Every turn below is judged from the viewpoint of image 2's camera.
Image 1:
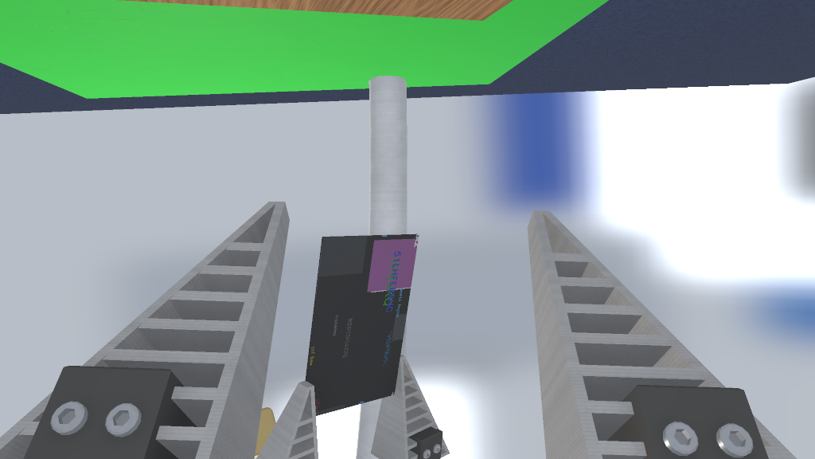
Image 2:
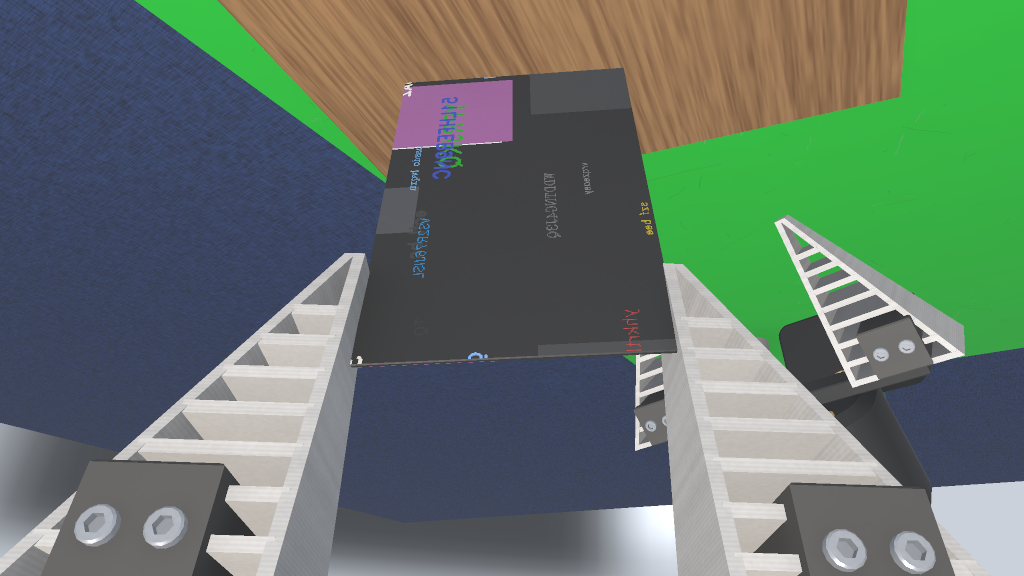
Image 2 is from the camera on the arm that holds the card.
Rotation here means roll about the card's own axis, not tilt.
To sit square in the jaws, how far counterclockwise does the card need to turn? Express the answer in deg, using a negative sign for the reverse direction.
-6

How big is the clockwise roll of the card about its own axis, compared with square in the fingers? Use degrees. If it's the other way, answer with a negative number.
-6
